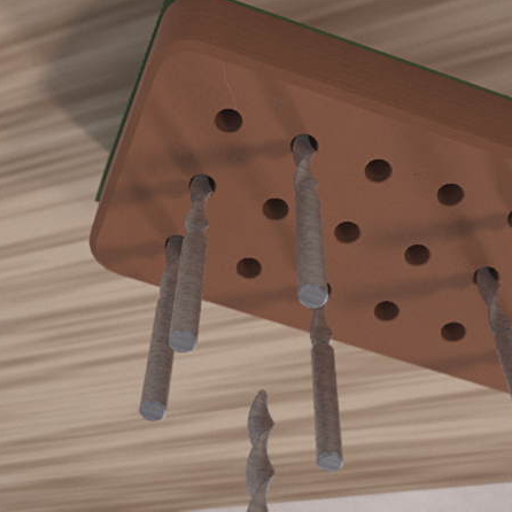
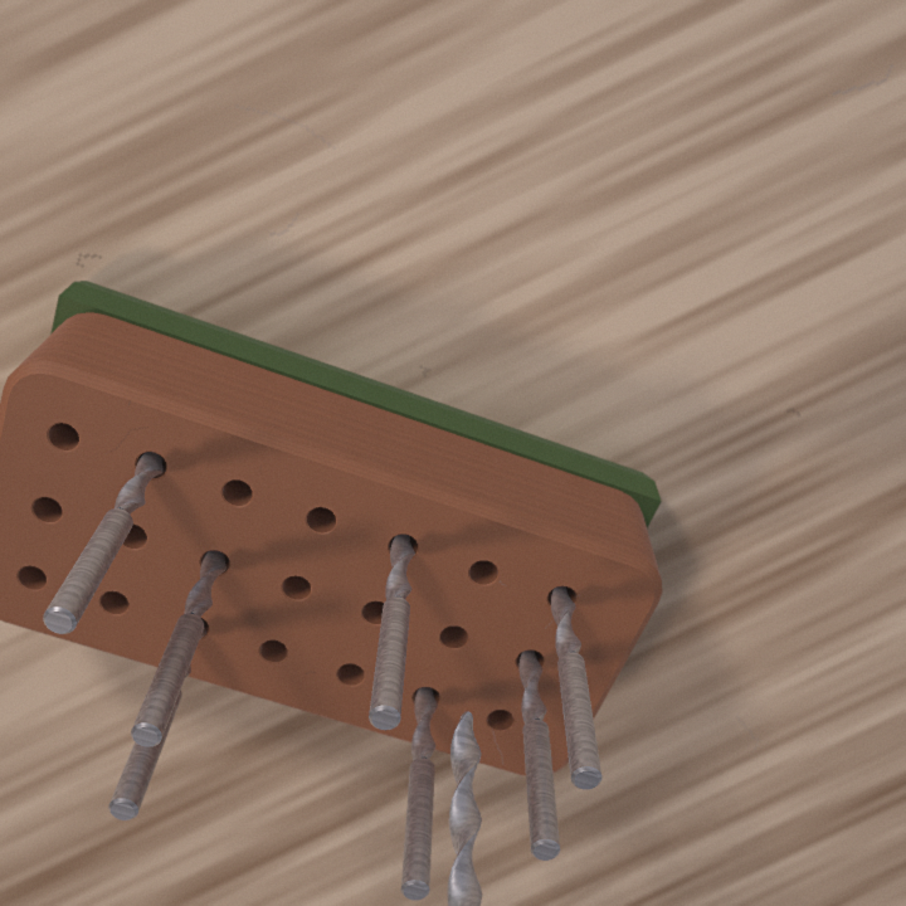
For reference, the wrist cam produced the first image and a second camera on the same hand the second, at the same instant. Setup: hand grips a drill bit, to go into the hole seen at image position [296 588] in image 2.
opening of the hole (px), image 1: [417, 255]
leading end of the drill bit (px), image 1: [261, 400]
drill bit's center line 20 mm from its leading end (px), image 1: [260, 494]
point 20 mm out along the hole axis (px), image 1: [433, 327]
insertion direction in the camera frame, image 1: [0.02, -0.45, 0.89]
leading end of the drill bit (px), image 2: [466, 721]
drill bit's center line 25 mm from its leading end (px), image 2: [464, 886]
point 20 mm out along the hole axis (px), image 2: [276, 663]
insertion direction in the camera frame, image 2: [0.02, -0.45, 0.89]
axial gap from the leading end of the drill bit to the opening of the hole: 34.9 mm
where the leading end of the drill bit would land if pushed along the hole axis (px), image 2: [467, 578]
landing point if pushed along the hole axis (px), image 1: [263, 263]

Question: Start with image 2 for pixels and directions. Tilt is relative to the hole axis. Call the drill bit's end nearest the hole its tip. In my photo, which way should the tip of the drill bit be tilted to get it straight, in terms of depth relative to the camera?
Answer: Away from the camera

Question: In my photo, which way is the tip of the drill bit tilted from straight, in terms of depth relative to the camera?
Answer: Toward the camera

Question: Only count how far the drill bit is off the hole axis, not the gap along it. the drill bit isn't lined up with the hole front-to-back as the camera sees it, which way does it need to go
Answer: back, away from the camera

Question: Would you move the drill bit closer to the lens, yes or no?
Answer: No

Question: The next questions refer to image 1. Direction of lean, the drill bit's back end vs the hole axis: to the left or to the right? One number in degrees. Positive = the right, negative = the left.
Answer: 0.9
